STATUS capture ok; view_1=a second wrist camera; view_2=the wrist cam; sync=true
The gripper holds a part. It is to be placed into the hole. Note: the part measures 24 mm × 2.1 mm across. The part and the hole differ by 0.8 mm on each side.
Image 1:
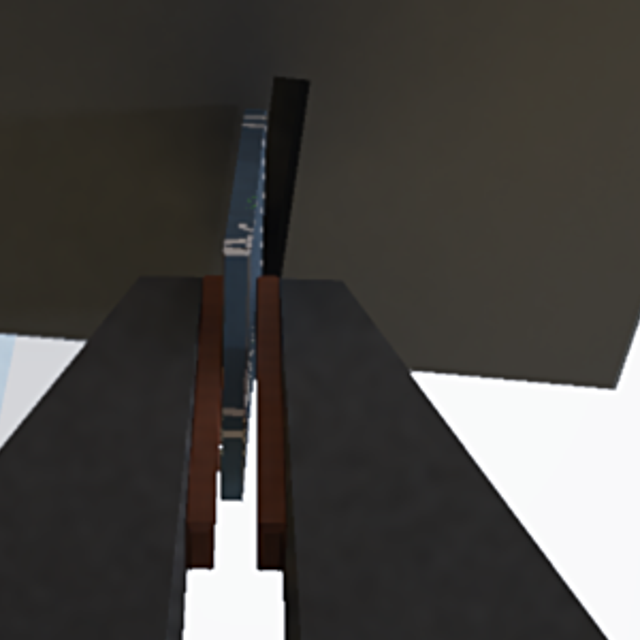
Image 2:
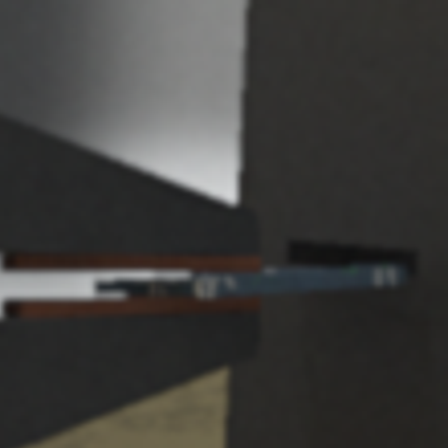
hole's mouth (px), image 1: (276, 190)
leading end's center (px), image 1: (252, 217)
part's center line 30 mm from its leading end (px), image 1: (235, 372)
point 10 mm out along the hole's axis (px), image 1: (277, 239)
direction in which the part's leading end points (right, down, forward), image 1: [0.04, -0.47, 0.88]
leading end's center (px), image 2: (345, 275)
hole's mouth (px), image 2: (348, 257)
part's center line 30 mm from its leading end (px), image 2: (155, 287)
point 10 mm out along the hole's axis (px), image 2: (295, 257)
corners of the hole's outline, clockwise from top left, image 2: (287, 238), (418, 250), (416, 278), (286, 264)
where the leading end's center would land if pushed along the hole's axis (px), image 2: (358, 275)
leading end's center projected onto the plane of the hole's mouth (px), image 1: (252, 206)
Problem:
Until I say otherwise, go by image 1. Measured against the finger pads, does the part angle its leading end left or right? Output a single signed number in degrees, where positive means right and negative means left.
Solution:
3
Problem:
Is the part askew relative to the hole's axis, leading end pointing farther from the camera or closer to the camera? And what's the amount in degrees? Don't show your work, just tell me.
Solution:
farther, 5 degrees
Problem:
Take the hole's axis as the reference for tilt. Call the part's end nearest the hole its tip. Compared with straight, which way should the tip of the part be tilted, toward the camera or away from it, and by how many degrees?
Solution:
Toward the camera, 5°
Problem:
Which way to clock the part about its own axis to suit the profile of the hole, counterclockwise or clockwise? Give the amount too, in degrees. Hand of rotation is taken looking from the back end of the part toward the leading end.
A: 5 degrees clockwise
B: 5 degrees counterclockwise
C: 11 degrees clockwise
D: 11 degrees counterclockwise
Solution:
A
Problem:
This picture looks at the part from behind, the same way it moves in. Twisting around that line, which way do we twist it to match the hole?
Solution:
Clockwise.
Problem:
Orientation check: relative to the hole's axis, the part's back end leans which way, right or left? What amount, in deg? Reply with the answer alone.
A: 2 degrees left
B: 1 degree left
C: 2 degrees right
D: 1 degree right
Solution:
A
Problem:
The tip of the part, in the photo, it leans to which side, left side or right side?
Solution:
right
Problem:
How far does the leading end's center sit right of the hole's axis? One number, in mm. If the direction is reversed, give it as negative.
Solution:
-3
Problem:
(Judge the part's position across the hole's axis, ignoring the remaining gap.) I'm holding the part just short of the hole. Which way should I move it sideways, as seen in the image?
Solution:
Right.
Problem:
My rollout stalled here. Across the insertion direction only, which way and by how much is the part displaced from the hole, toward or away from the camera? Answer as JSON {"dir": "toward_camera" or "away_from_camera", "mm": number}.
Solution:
{"dir": "away_from_camera", "mm": 2}
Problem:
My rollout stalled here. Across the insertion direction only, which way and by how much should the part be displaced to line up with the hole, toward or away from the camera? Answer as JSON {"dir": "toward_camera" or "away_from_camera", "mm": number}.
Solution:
{"dir": "toward_camera", "mm": 2}
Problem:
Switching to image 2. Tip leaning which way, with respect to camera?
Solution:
Toward the camera.
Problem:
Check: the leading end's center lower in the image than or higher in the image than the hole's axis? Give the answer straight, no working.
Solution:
lower
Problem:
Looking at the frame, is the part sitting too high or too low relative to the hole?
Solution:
Too low
